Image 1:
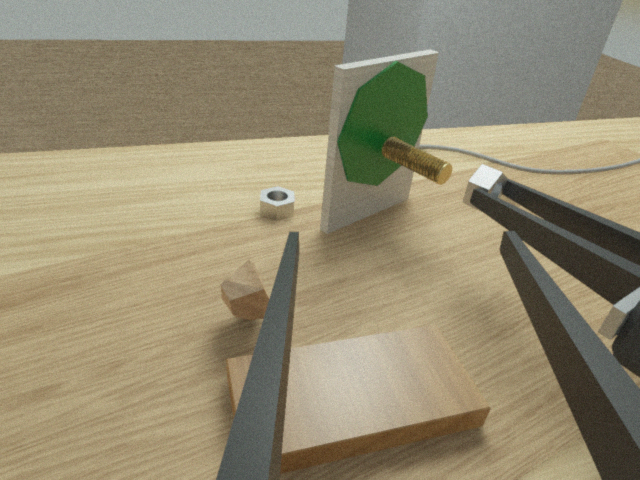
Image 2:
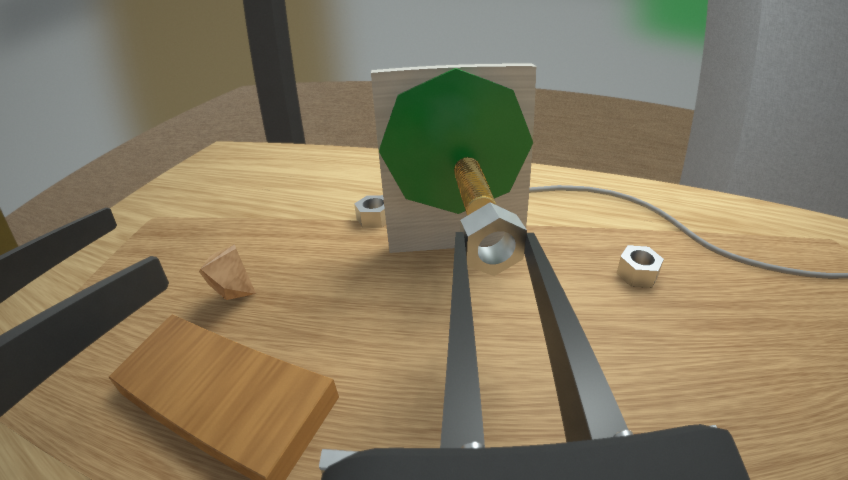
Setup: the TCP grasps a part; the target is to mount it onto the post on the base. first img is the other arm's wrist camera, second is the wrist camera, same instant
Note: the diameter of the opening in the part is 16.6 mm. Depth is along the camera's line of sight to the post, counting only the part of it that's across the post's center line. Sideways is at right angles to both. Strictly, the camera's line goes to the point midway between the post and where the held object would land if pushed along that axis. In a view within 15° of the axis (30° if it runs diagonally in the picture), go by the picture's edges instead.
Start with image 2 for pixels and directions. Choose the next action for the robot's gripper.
Swing the part's tail end 6 degrees to the left, pivoting on its leading end. Shift the part 0.6 mm to the right and 3.4 mm further from the camera. Then push it straight on.
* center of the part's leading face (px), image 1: (475, 185)
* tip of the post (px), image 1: (445, 174)
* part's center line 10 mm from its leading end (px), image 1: (489, 191)
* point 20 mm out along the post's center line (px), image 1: (470, 187)
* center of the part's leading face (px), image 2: (487, 231)
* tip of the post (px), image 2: (482, 210)
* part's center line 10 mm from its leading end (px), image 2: (494, 243)
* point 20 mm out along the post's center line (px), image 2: (489, 232)
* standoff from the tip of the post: 23.6 mm
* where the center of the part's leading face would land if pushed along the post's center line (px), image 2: (478, 205)
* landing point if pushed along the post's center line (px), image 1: (445, 171)
